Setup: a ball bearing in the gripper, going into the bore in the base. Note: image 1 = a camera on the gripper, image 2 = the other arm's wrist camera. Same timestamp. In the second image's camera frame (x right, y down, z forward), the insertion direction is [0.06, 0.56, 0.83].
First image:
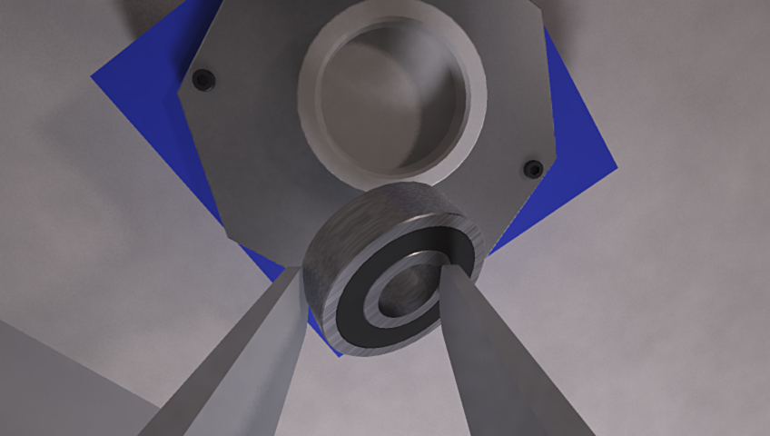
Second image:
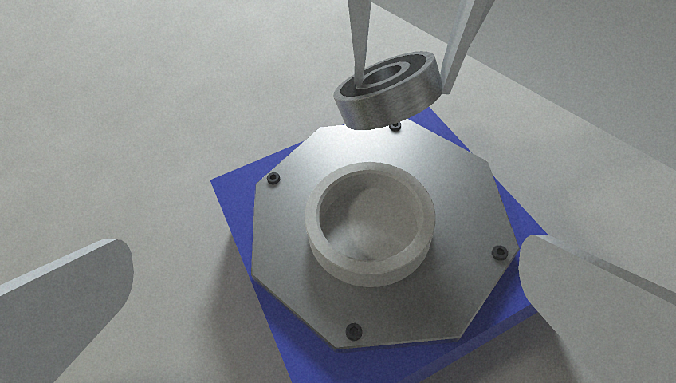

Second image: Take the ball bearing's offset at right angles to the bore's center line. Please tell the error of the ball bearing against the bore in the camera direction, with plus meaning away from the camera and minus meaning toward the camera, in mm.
+35.3 mm

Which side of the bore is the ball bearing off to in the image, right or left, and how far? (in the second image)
Right, 7.4 mm

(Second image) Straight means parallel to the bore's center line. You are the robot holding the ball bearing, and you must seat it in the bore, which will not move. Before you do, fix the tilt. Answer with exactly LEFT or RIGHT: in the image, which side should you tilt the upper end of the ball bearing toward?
RIGHT

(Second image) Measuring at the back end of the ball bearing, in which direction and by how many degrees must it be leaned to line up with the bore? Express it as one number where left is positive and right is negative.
-22°

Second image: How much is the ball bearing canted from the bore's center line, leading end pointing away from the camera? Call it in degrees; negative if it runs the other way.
-23

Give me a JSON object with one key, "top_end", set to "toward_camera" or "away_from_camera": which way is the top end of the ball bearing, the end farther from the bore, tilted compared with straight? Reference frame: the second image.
{"top_end": "away_from_camera"}

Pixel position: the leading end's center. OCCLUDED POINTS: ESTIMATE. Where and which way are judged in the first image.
(383,256)

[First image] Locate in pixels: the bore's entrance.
(394,101)

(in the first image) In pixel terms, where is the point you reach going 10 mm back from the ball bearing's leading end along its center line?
(403,283)

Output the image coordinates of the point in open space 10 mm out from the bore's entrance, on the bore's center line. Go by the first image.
(398,102)

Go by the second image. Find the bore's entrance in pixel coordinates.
(369,212)

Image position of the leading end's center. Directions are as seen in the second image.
(392,103)

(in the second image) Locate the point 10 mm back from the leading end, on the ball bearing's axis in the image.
(384,80)

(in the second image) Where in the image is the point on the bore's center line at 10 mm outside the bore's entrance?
(369,199)

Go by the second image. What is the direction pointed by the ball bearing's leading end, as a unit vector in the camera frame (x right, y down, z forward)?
[0.38, 0.80, 0.47]

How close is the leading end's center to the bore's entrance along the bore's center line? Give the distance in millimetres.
27.2 mm

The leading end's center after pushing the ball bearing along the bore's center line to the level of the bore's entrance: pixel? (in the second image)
(389,147)

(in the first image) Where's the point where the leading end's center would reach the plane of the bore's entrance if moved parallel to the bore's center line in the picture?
(374,223)
